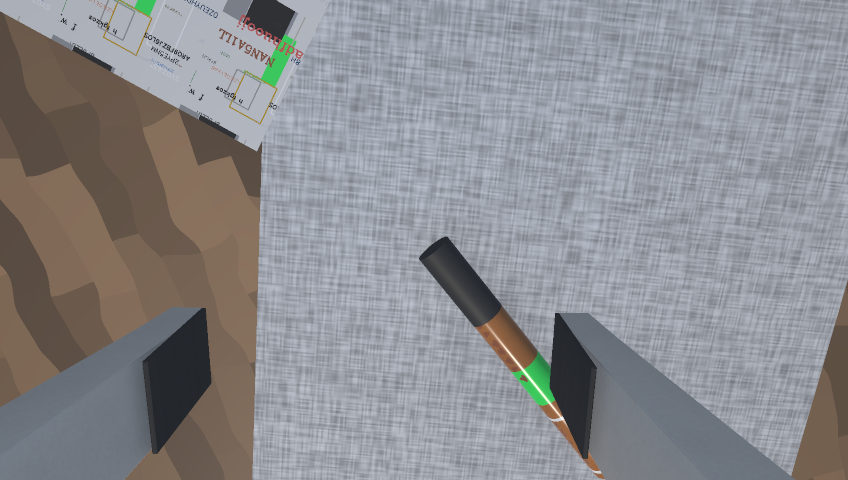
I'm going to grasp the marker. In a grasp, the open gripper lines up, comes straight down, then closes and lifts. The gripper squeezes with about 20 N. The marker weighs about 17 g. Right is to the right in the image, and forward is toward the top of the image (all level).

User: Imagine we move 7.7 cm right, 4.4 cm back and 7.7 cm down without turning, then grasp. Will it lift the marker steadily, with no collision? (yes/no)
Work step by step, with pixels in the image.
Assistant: Open fingertips: (457, 364) and (677, 367)
Their height above the table: 1.9 cm
Way in: clear.
Between the pads: nothing. They close 0.3 cm short of it.
Answer: no

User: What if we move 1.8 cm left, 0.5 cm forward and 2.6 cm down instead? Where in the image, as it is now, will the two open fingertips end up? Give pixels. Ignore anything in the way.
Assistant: (184, 300) and (481, 304)

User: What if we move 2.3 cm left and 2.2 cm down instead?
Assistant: (164, 318) and (467, 322)

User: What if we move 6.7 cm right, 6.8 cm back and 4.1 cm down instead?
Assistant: (435, 464) and (687, 467)

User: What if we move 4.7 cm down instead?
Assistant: (257, 292) and (521, 296)
